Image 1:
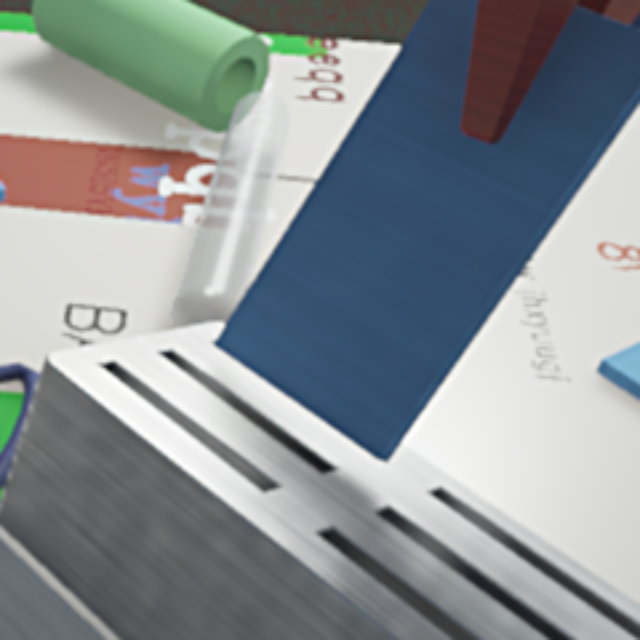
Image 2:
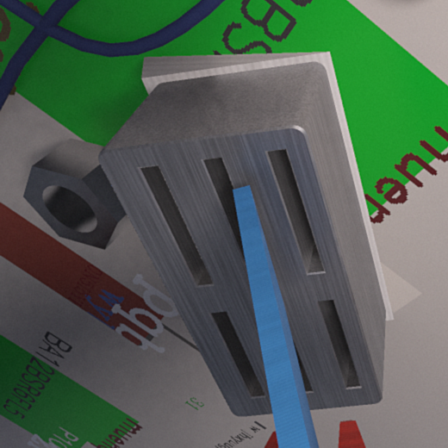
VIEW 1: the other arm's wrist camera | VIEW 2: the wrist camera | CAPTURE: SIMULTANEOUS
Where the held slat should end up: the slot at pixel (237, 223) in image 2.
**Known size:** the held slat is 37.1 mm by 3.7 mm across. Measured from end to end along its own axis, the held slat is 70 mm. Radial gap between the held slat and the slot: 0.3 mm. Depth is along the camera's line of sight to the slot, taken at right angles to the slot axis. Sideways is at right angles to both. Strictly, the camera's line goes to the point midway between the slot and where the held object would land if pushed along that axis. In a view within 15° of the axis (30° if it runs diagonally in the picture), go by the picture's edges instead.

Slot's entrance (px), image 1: (242, 407)
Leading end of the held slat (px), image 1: (295, 401)
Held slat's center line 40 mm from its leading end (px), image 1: (439, 185)
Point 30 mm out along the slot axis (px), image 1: (312, 244)
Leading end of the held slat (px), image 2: (260, 250)
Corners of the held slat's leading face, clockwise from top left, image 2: (232, 189), (249, 184), (283, 303), (269, 308)
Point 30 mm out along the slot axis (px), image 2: (198, 324)
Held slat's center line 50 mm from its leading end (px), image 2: (299, 431)
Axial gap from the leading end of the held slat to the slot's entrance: 3.8 mm
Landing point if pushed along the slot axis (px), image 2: (263, 239)
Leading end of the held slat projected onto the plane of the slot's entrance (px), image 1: (286, 421)

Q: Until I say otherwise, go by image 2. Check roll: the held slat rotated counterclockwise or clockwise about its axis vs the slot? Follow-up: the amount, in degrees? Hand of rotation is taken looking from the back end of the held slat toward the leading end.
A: Clockwise, 3.3°

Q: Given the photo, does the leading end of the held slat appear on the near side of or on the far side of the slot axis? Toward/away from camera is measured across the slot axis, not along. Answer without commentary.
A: Far side

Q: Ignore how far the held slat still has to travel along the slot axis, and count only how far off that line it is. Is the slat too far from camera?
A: Yes

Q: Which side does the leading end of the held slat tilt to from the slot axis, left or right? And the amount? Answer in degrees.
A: Left, 17.3°

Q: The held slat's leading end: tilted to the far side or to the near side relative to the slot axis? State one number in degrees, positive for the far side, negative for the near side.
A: 11.5

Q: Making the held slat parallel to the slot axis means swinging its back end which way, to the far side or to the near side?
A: Far side

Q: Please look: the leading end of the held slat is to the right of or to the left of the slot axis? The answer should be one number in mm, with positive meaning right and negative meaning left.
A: 7.0

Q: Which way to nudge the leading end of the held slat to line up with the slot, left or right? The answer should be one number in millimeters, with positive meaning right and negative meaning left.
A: -7.0
